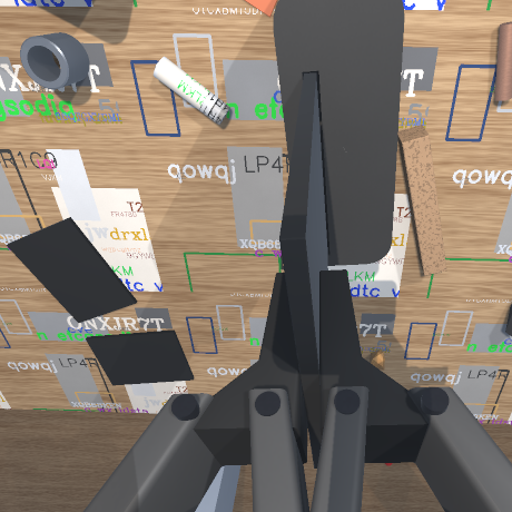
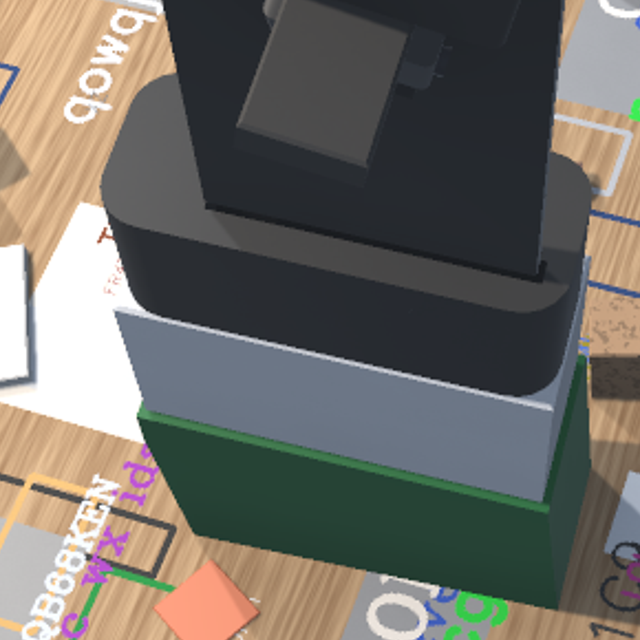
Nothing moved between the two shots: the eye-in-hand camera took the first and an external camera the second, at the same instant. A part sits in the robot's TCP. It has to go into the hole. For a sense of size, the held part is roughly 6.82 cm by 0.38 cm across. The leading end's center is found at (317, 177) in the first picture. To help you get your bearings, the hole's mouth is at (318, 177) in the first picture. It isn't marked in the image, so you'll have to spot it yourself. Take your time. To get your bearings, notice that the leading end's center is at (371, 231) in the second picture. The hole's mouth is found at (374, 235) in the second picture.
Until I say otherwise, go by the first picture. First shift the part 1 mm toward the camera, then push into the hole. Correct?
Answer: No. That move goes the wrong way. Shift the part 1 mm away from the camera. Then push it straight in.
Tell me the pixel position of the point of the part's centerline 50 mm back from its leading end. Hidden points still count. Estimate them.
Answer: (315, 258)
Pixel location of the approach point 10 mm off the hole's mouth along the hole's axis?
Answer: (317, 189)
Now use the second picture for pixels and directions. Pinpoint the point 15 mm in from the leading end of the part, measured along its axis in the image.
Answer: (369, 192)
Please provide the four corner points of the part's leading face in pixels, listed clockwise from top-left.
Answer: (210, 186), (540, 260), (536, 276), (204, 202)
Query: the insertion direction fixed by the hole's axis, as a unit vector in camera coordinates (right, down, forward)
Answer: [-0.03, 0.49, 0.87]
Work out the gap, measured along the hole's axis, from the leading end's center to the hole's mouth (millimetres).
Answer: 1 mm
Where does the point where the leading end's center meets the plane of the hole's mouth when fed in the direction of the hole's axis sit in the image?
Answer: (371, 234)
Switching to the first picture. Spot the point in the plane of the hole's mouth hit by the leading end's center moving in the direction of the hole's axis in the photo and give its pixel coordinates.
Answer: (317, 175)
